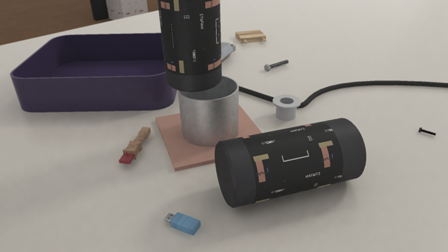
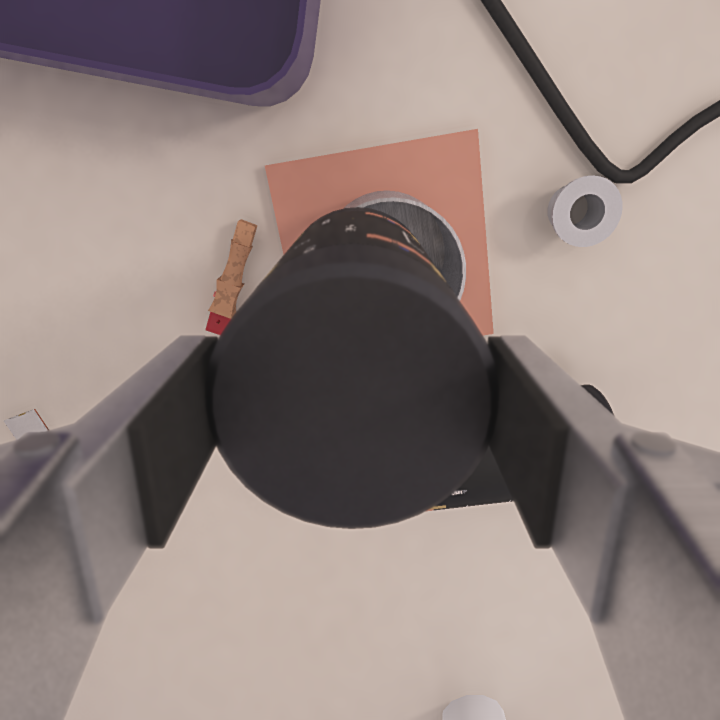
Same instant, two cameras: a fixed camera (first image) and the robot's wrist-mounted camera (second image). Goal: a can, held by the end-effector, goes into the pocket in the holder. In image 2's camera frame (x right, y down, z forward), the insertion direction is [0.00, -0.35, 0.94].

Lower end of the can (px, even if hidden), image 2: [357, 279]
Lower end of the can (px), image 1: [194, 80]
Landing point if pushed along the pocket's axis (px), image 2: [357, 275]
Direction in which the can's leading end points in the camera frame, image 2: [0.00, -0.35, 0.94]
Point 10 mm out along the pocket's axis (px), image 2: [392, 281]

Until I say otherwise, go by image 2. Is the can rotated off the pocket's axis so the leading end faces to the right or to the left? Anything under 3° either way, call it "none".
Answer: none
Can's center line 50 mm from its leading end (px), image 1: [191, 30]

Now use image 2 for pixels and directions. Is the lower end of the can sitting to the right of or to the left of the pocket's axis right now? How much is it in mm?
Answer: Left, 13.5 mm

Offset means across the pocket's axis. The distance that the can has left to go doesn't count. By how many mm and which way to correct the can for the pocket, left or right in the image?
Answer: 13.5 mm right

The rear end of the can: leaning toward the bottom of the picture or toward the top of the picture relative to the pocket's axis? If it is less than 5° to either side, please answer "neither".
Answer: neither
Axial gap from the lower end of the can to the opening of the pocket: 7.7 mm
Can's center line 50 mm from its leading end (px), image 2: [355, 314]
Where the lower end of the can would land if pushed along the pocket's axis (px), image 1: [194, 87]
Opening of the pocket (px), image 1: [208, 86]

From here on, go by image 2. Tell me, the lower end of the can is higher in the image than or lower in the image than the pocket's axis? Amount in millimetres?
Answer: Higher, 0.4 mm
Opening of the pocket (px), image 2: [390, 276]
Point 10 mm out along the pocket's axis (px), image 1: [207, 77]

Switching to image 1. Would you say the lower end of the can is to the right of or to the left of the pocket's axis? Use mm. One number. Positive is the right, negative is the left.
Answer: -13.5

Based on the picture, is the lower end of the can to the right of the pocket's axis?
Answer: No
